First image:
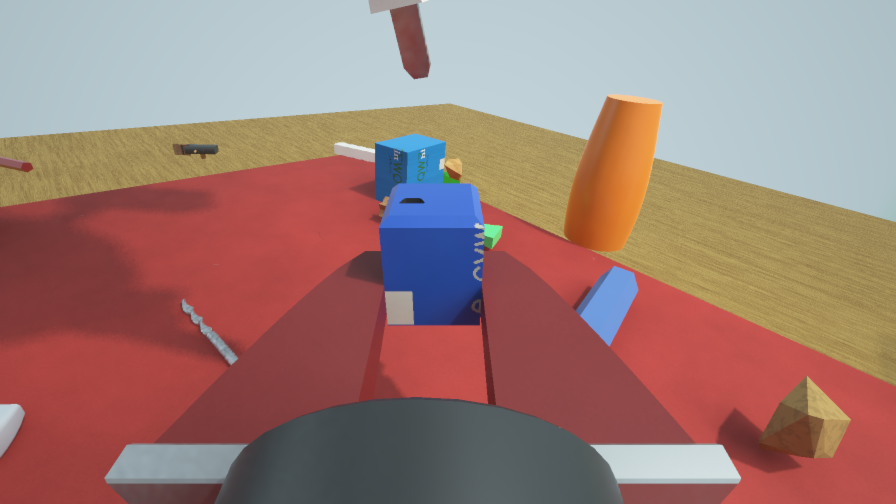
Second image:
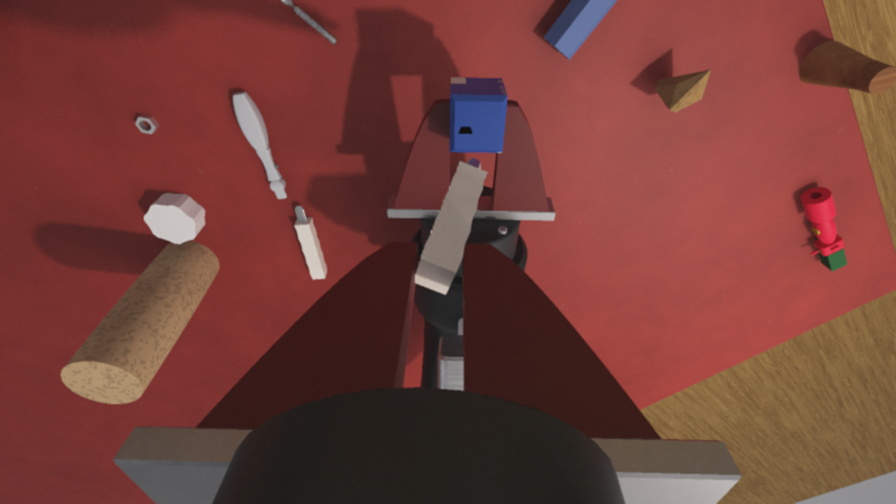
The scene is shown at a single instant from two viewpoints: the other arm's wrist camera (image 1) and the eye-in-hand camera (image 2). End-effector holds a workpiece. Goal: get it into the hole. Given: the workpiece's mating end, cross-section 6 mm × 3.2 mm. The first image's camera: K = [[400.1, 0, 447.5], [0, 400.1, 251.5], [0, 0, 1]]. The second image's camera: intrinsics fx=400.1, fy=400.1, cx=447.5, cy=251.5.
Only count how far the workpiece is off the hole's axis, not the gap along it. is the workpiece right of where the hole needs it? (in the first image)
yes
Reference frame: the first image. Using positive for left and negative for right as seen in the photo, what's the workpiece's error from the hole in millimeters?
-3.2 mm
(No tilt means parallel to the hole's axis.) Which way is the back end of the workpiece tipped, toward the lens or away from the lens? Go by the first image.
Toward the lens
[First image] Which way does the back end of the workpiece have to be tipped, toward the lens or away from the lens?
Away from the lens
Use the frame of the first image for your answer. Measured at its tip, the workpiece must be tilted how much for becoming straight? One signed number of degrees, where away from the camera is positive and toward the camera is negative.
-3°
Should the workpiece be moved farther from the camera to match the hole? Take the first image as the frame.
Yes
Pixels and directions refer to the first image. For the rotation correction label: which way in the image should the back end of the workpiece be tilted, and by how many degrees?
Right, 12°
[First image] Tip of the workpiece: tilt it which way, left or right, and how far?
12° to the left
